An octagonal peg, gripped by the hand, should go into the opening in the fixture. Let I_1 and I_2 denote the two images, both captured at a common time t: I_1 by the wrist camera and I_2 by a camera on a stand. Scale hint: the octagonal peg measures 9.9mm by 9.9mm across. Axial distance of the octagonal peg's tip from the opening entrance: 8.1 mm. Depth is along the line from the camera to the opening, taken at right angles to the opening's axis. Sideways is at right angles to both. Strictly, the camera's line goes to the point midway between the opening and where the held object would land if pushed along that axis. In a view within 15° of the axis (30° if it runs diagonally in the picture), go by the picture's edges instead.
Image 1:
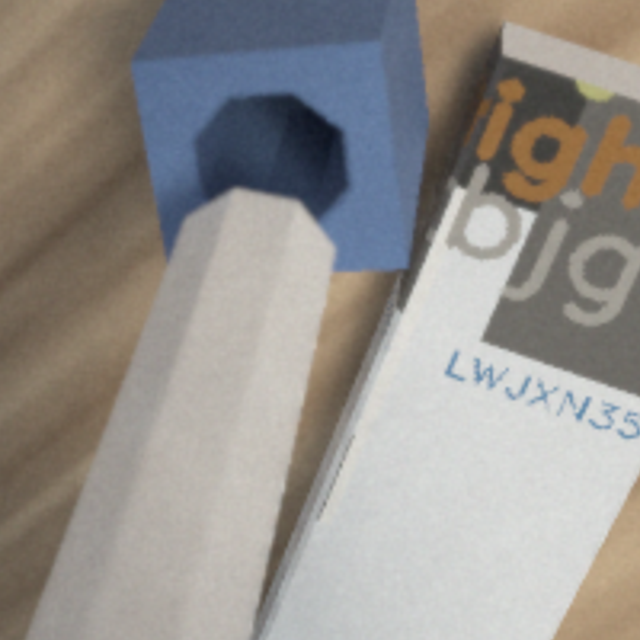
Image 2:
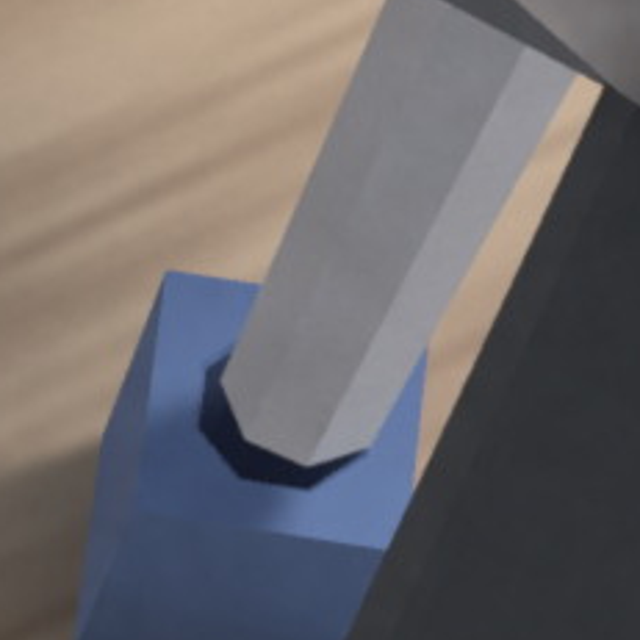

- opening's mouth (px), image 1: (270, 166)
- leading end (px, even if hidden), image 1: (257, 253)
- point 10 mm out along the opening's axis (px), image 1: (248, 232)
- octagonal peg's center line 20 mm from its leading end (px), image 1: (202, 437)
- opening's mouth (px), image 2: (284, 409)
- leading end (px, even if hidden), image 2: (306, 390)
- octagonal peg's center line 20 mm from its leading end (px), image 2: (374, 251)
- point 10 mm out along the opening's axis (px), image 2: (318, 339)
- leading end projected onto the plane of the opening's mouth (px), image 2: (279, 444)
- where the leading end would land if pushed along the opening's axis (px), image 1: (274, 198)
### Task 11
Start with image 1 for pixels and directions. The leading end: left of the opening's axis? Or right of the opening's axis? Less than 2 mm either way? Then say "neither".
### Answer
neither
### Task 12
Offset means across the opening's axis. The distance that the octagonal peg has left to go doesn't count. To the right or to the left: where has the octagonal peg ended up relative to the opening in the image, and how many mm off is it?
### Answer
To the right, 0.9 mm
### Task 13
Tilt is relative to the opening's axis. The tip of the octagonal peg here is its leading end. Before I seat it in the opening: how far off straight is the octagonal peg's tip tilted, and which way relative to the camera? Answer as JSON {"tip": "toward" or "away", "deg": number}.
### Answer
{"tip": "toward", "deg": 3}
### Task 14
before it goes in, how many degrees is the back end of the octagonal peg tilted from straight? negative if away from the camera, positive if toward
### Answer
-3°
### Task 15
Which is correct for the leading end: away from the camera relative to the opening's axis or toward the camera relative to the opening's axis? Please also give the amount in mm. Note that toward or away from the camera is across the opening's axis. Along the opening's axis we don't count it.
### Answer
2.3 mm away
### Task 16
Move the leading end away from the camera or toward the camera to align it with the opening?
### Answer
toward
